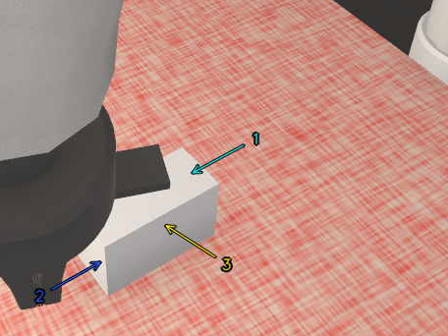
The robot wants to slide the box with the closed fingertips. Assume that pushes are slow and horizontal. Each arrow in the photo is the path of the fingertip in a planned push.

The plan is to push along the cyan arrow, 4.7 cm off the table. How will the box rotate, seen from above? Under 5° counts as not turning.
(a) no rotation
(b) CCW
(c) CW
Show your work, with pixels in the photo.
The push goes from (243, 145) to (192, 172).
In the photo, it goes mostly left.
The center of mass is at (146, 220). Projected to the push's height, it's at (145, 198).
The push's line passes through the center of mass.
Pushing left, through the center of mass, slides it with almost no turn.
Answer: a
